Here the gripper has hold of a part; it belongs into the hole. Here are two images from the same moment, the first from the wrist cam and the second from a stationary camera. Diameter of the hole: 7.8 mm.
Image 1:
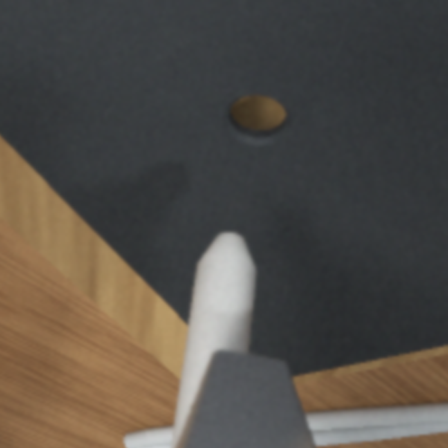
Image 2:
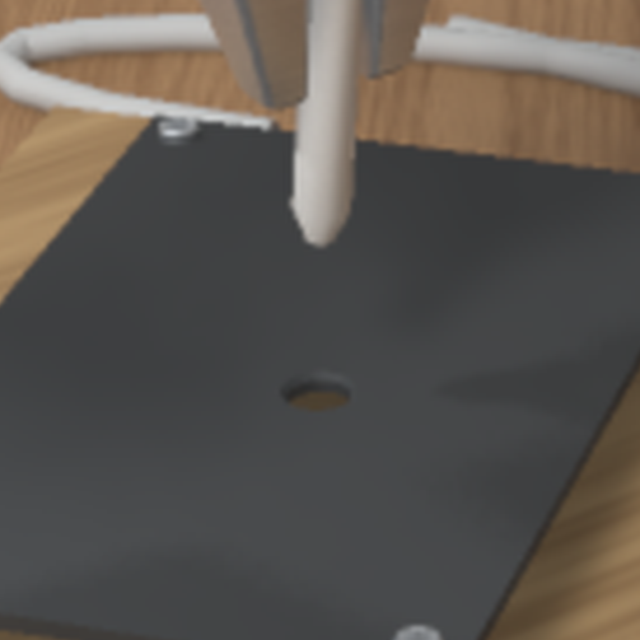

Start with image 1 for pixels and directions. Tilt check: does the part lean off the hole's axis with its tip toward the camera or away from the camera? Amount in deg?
toward, 5°
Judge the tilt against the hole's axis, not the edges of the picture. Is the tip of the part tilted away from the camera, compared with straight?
No
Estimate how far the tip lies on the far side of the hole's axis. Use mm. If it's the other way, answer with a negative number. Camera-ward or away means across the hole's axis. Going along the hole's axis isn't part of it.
-1
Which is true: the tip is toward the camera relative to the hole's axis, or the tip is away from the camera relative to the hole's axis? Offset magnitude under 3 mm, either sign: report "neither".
neither
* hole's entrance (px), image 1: (257,120)
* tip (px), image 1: (230,240)
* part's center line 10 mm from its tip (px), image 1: (221,314)
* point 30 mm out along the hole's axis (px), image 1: (242,300)
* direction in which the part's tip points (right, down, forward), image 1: [0.05, -0.83, 0.55]
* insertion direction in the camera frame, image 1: [0.01, -0.78, 0.62]
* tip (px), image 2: (320,238)
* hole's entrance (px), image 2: (319,391)
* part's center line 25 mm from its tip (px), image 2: (330,41)
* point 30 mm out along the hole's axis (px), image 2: (309,169)
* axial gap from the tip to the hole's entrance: 22 mm
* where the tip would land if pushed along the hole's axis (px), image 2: (326,398)
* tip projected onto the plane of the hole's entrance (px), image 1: (243,116)
